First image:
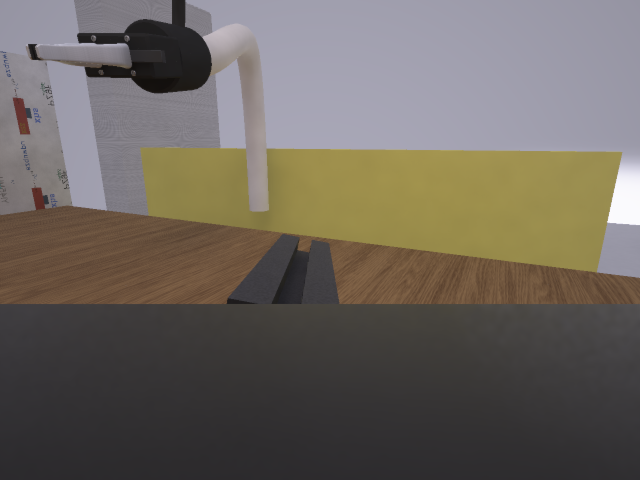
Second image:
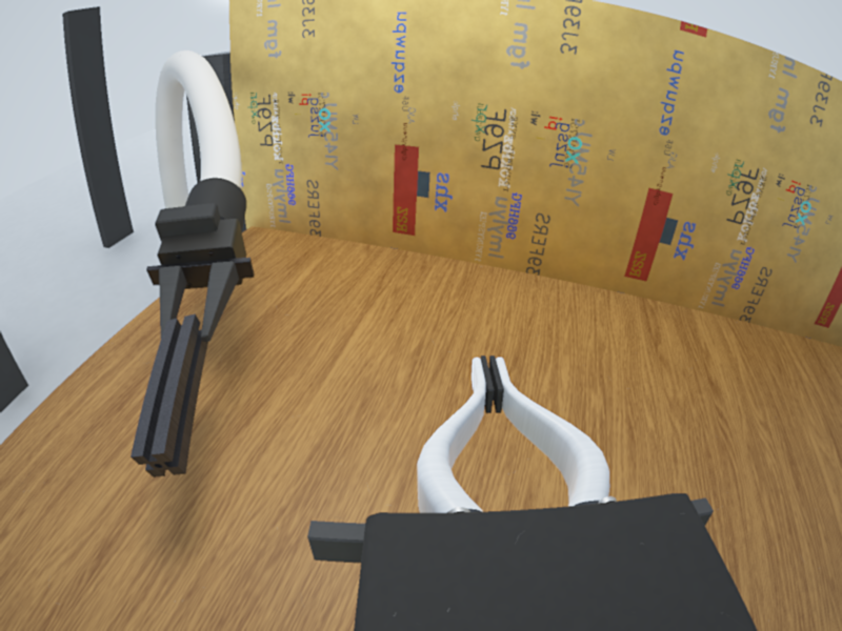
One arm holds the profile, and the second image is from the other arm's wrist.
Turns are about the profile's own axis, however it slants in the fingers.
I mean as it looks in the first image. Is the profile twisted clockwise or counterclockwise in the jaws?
Clockwise
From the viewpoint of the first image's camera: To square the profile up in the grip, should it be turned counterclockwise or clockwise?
Counterclockwise
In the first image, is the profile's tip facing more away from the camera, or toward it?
Away
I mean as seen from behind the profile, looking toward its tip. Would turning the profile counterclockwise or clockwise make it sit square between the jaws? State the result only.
Counterclockwise
